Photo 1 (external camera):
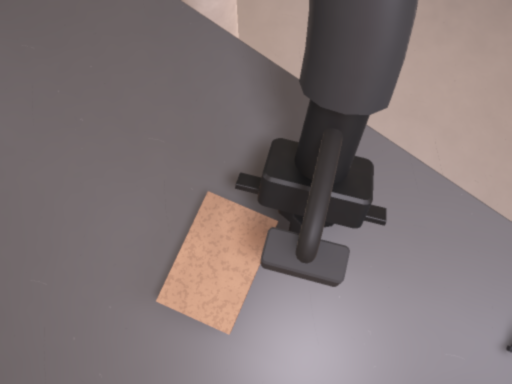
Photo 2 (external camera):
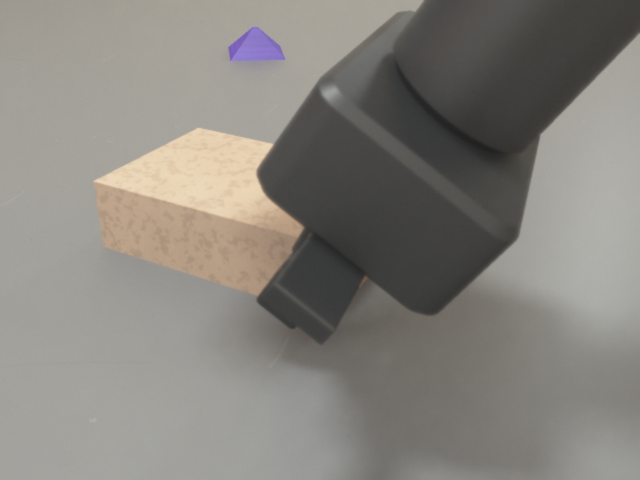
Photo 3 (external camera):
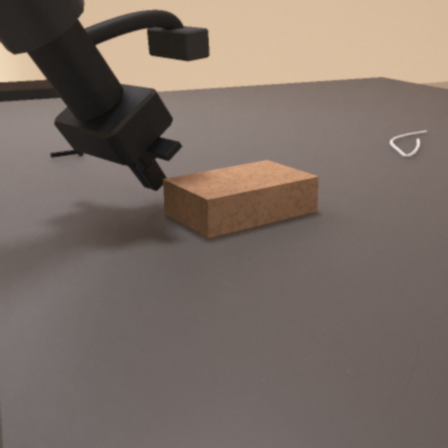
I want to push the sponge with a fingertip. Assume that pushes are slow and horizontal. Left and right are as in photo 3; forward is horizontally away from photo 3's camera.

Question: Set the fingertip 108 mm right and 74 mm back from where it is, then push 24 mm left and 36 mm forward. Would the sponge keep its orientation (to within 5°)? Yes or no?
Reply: Yes
